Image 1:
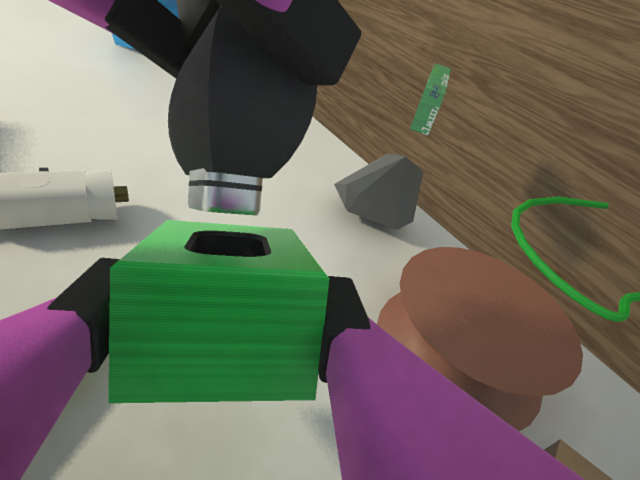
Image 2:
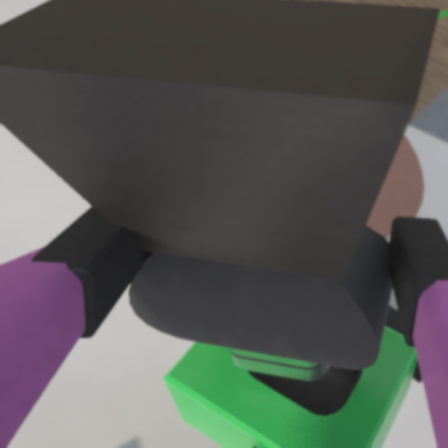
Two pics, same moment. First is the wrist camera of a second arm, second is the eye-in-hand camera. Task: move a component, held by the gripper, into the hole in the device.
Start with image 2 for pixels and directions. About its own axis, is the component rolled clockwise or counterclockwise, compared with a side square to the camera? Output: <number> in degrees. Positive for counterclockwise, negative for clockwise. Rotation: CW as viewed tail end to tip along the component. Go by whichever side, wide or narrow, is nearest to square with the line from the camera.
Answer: -31
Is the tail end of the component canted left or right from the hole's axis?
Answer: left
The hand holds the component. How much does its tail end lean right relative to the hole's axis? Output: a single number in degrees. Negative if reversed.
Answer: -4
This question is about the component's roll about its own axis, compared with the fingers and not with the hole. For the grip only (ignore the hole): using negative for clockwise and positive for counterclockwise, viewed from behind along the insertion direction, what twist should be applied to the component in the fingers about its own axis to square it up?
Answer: 14°
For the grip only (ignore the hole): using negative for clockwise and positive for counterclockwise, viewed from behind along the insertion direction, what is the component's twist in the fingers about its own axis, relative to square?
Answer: -14°
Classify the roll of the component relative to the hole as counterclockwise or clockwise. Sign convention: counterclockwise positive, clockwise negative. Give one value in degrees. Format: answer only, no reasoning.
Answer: 17
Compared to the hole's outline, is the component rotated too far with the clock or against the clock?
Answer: against
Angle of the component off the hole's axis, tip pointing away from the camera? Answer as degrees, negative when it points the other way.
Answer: -4
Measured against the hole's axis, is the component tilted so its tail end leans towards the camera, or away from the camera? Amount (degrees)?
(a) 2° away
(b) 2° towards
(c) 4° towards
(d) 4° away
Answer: d
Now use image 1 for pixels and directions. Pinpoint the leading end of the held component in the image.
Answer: (221,211)
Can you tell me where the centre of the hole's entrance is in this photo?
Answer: (229,242)
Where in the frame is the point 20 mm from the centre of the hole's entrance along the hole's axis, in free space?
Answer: (235,151)
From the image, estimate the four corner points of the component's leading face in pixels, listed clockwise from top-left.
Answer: (186,207), (234,211), (262,216), (205,211)
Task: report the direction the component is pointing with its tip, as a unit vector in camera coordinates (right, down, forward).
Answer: [-0.09, 0.99, 0.08]
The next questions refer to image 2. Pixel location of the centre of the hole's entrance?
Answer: (304,361)
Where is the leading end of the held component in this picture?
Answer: (285,350)
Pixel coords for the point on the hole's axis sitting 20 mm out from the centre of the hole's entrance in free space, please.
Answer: (301,316)
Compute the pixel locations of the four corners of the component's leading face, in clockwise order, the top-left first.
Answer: (253,320), (337,334), (322,383), (231,367)
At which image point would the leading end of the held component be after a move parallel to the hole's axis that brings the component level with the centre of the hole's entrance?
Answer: (287,363)
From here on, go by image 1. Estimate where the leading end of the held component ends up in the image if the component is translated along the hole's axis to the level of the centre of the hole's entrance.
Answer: (220,238)
